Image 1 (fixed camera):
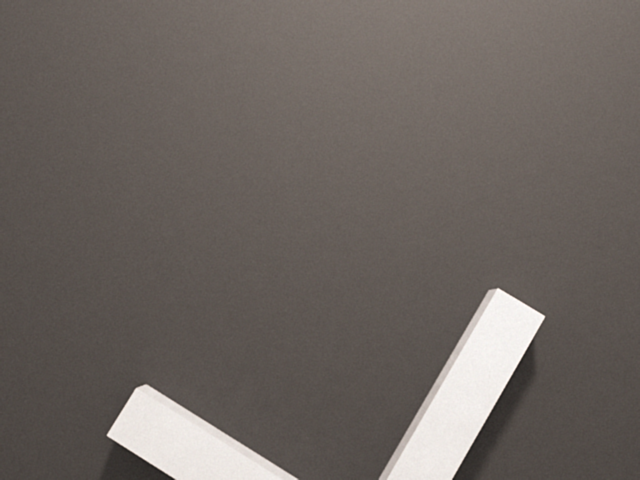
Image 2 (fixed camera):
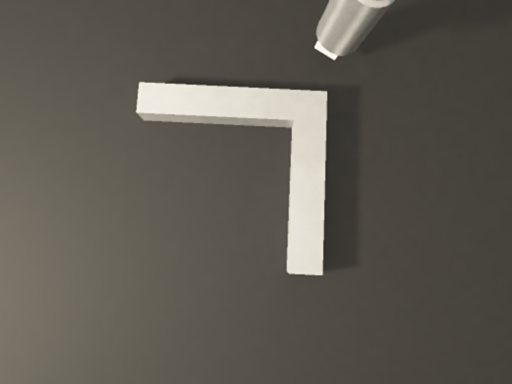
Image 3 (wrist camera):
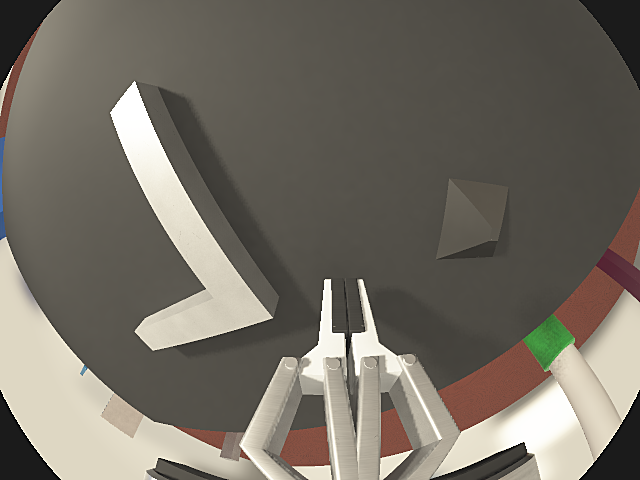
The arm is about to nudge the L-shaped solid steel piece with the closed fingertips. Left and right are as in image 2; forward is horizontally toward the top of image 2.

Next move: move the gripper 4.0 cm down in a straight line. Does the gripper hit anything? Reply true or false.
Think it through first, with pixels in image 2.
Path of the gripper's tip: (330, 44) to (321, 65)
Height above the table: 2.1 cm to -1.9 cm
After 2.1 cm, a finger hits the table at (336, 61).
Answer: true
